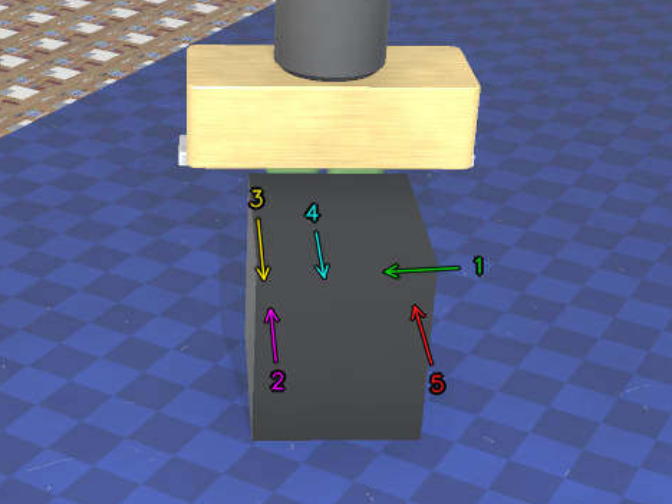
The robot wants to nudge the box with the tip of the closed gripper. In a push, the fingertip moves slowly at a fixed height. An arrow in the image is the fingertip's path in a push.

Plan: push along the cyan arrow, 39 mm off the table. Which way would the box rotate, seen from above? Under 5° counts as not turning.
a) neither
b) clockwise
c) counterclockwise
a
